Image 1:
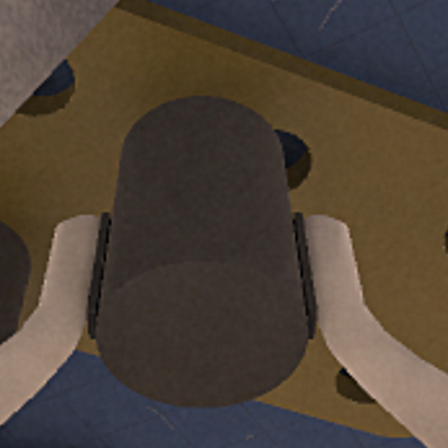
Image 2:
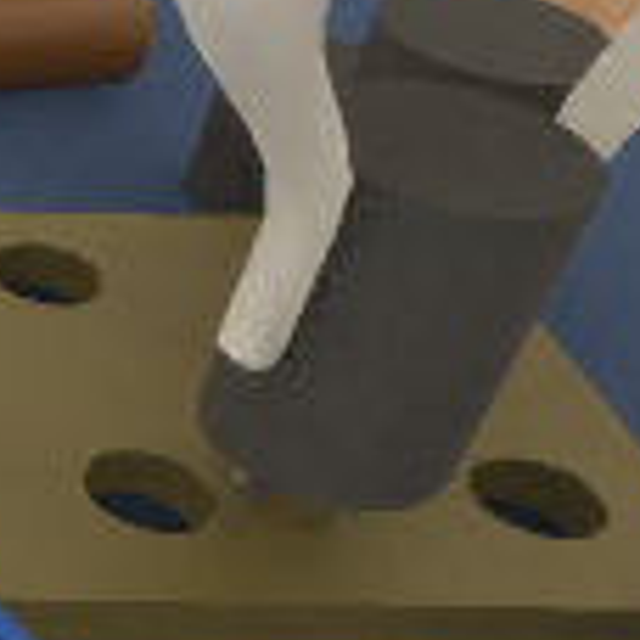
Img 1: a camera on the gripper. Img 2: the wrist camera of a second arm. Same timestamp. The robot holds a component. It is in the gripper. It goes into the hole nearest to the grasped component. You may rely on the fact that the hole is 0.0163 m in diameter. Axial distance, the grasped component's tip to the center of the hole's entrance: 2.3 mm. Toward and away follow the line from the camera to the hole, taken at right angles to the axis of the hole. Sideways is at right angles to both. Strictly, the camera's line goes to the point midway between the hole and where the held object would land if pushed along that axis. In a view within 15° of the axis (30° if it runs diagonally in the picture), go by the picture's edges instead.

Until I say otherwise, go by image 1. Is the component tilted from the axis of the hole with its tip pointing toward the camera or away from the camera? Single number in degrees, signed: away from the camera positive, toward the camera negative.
0
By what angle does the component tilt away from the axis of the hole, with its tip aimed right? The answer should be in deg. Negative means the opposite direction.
0
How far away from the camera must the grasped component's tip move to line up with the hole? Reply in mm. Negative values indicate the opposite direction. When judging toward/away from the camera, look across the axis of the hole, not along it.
10.3
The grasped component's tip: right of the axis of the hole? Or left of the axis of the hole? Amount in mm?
Left, 13.0 mm
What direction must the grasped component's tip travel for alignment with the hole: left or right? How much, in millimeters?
Right, 13.0 mm
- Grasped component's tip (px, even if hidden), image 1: (201, 131)
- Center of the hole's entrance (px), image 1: (270, 163)
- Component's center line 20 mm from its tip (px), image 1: (201, 201)
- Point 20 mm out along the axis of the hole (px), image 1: (278, 234)
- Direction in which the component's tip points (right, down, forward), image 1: [0.00, -0.49, 0.87]
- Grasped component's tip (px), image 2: (293, 494)
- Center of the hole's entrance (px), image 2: (150, 490)
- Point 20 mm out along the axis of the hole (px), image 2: (202, 361)
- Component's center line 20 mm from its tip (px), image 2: (354, 363)
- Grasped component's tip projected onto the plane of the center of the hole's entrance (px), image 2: (287, 508)
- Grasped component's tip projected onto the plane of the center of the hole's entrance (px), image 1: (201, 124)
